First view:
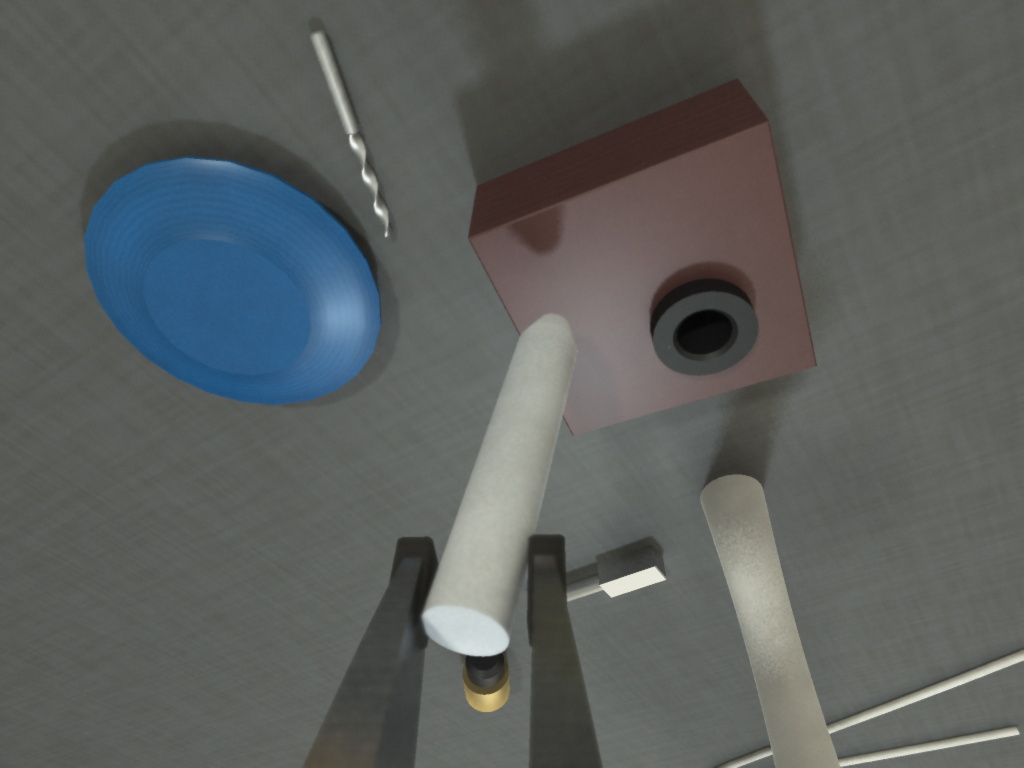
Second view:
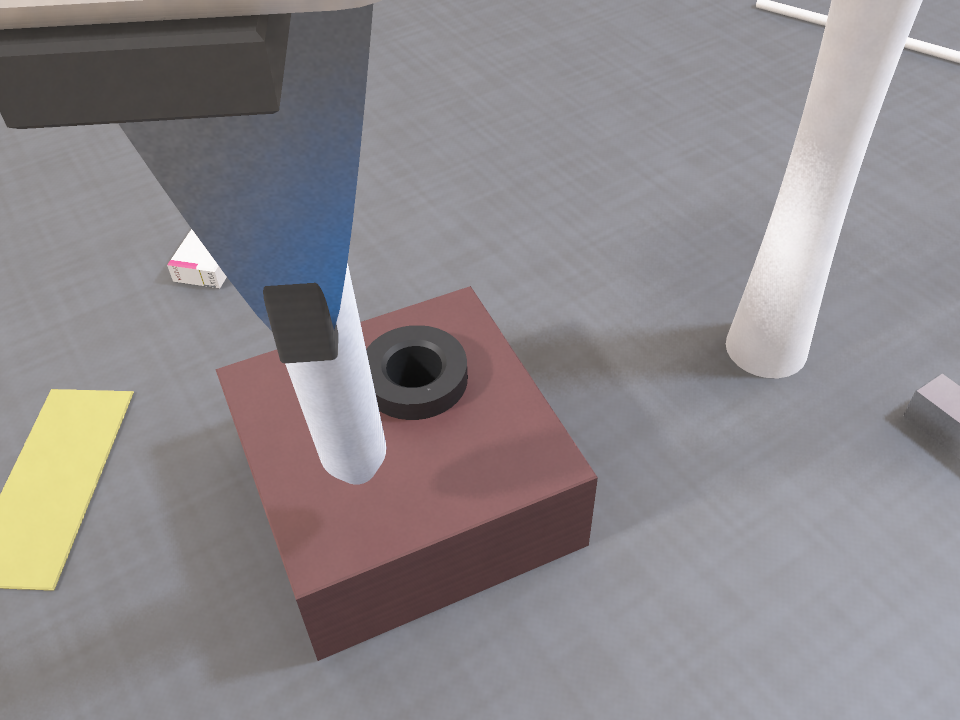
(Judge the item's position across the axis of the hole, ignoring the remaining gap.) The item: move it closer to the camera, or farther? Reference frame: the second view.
Farther
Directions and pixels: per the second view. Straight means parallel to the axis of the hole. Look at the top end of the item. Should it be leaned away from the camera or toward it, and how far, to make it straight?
Away from the camera, 11 degrees
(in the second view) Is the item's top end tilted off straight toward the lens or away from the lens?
Toward the lens, 11 degrees.
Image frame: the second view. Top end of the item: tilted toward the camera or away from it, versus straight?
Toward
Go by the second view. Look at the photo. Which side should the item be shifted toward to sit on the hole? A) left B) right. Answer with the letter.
B
